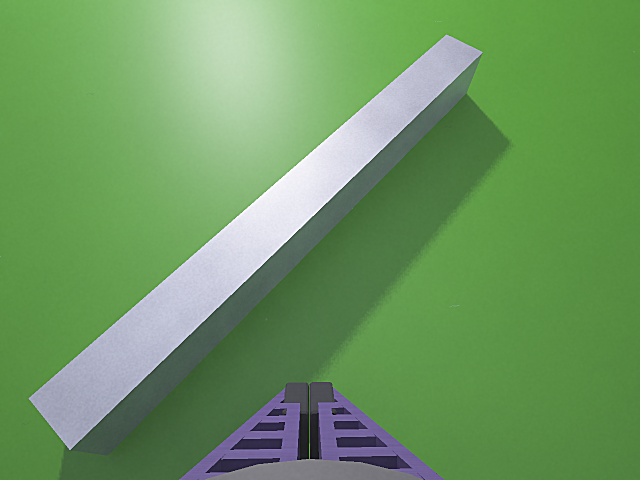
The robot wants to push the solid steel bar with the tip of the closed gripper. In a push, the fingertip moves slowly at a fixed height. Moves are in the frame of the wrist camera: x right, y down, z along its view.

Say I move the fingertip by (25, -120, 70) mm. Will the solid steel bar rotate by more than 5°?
Yes.

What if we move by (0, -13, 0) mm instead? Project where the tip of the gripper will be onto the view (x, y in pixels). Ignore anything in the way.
(309, 365)
